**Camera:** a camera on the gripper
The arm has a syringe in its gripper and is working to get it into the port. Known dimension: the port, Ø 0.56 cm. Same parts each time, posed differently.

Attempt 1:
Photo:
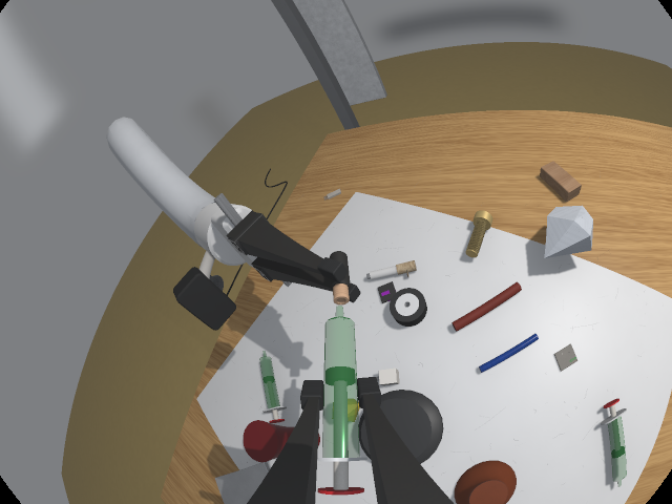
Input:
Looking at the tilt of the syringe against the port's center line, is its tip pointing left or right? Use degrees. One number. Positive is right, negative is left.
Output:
2
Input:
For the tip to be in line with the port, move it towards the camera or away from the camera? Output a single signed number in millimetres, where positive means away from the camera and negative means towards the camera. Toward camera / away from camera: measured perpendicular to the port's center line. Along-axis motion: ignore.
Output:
-2.8
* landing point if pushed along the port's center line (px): (339, 303)
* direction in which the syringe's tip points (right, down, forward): [0.00, -0.66, 0.75]

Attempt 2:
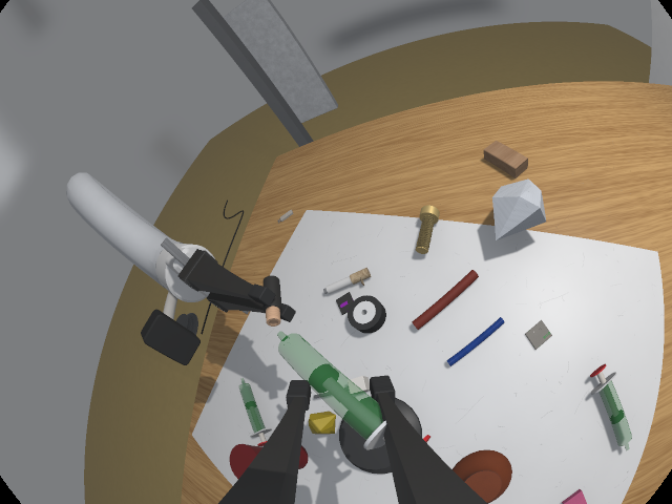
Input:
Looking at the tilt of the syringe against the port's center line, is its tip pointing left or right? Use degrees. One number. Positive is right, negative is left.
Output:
-26
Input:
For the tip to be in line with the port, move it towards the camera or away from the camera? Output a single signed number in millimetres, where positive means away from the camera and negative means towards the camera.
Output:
-1.2
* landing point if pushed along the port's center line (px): (279, 323)
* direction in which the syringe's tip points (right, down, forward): [-0.64, -0.29, 0.71]

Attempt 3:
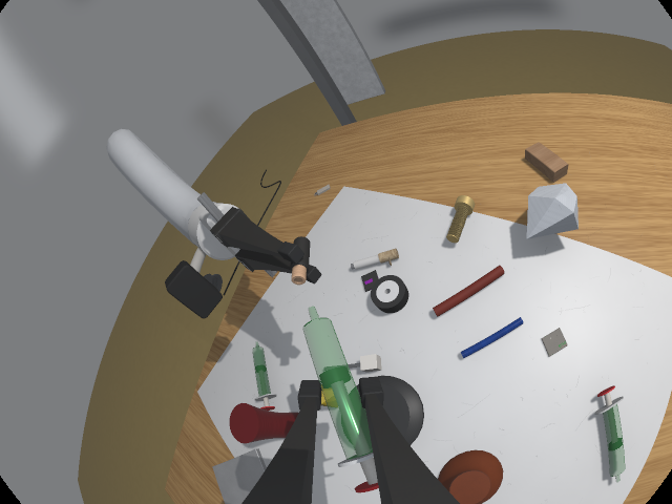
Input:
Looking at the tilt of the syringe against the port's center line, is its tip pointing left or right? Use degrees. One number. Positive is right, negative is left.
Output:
-17
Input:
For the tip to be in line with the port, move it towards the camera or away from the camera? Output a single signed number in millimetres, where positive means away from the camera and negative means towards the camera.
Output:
1.5
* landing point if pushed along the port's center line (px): (312, 279)
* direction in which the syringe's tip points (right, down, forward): [-0.31, -0.68, 0.67]

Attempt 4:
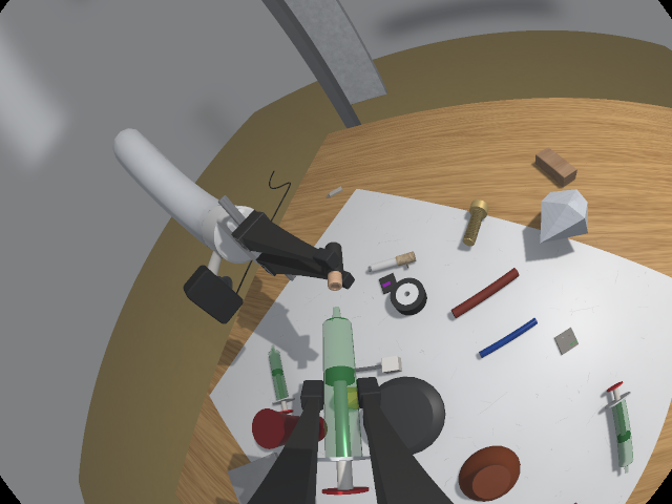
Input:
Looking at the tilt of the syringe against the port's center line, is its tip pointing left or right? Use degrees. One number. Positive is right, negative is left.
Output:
0
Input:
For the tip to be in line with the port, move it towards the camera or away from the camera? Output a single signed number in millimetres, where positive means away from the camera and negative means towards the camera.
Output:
0.0
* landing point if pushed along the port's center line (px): (335, 286)
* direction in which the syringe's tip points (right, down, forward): [-0.03, -0.64, 0.76]

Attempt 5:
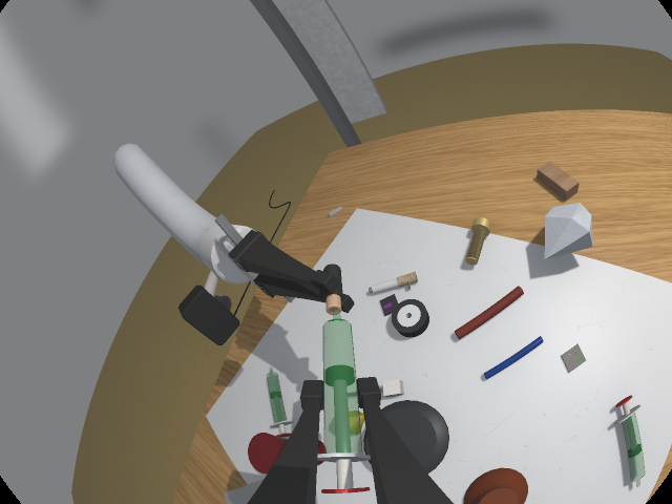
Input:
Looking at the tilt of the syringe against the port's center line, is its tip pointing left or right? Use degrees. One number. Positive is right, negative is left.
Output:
0
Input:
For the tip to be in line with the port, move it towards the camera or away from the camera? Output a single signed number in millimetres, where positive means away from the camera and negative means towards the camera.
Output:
0.4
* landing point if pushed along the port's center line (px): (336, 310)
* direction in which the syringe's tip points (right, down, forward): [-0.03, -0.58, 0.81]

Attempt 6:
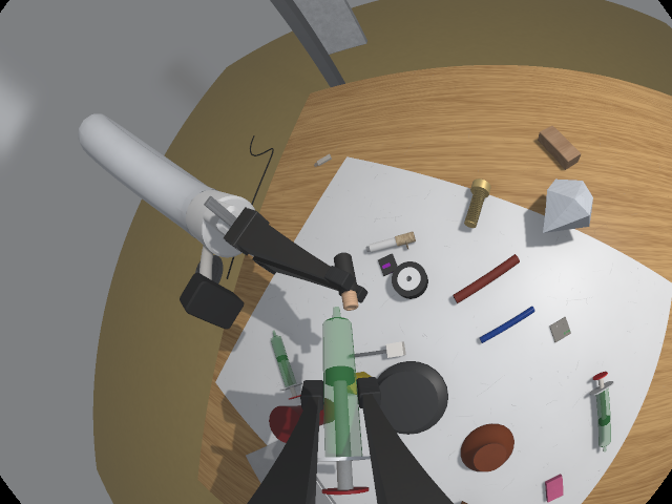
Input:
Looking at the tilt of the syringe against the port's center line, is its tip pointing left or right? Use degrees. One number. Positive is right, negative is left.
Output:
4
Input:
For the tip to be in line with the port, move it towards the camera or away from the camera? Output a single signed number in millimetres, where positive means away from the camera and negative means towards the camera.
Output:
4.1
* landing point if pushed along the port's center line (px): (336, 307)
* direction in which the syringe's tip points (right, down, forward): [-0.03, -0.64, 0.76]

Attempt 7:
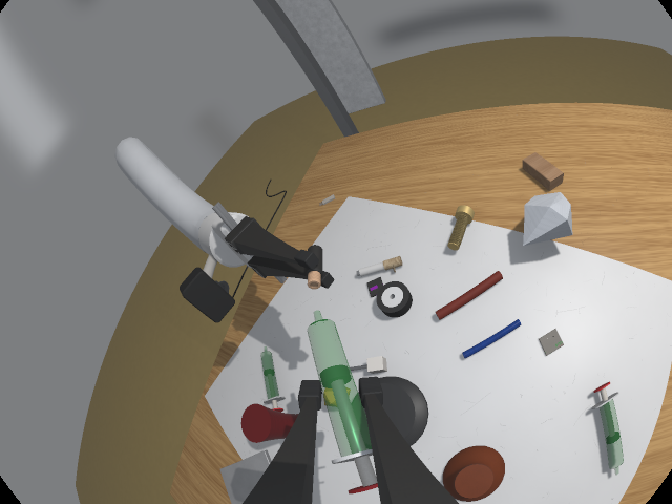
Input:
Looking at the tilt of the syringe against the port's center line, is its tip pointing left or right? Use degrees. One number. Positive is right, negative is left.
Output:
-13
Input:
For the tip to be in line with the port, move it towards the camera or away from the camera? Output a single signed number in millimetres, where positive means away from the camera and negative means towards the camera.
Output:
6.6
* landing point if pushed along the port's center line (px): (317, 278)
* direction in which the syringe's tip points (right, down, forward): [-0.25, -0.59, 0.77]

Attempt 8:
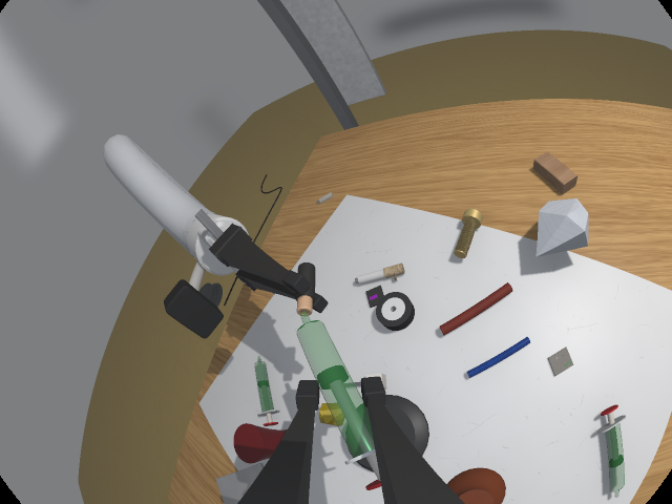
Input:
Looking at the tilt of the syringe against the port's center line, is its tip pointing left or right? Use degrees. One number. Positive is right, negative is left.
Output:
-22
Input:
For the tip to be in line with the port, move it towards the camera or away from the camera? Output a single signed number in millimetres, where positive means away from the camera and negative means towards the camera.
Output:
3.0
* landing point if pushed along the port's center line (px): (303, 309)
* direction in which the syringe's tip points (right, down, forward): [-0.40, -0.59, 0.70]
